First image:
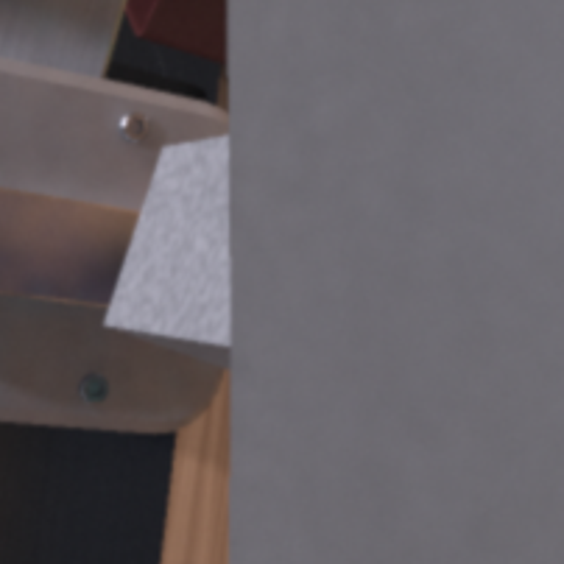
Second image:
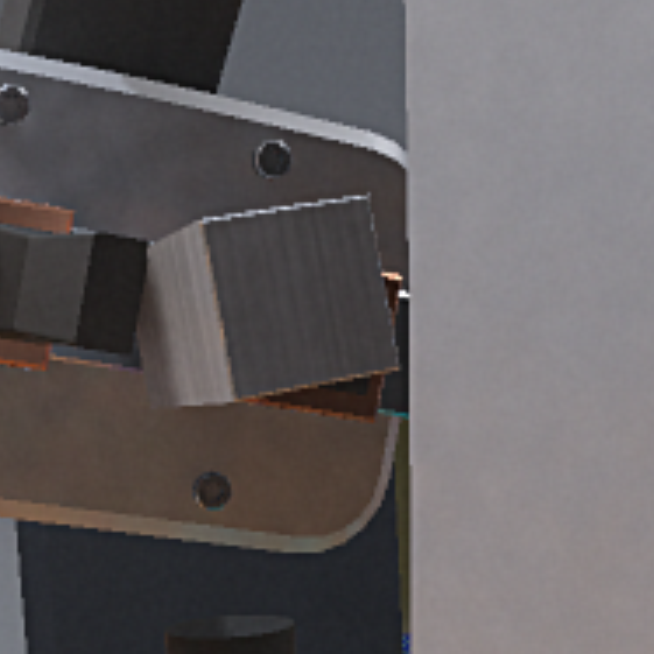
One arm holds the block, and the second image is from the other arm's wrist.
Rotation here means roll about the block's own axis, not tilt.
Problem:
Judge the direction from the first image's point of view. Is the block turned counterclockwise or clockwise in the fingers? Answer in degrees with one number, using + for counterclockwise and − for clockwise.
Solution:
-19.6

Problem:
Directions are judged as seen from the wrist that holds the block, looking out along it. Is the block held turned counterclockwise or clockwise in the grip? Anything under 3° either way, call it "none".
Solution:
Clockwise

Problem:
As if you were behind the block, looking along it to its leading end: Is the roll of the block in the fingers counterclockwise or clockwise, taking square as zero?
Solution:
Clockwise
